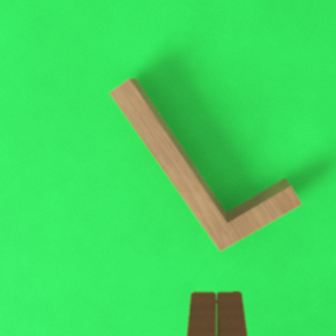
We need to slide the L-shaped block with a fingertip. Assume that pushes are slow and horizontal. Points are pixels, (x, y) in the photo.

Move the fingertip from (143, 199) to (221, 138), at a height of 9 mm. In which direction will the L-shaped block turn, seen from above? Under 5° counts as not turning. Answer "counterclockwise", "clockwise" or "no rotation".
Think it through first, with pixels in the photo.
In the photo, it goes mostly right.
The center of mass is at (203, 179).
The push's line passes above the center of mass.
Pushing right, above the center of mass, turns it clockwise.
Answer: clockwise
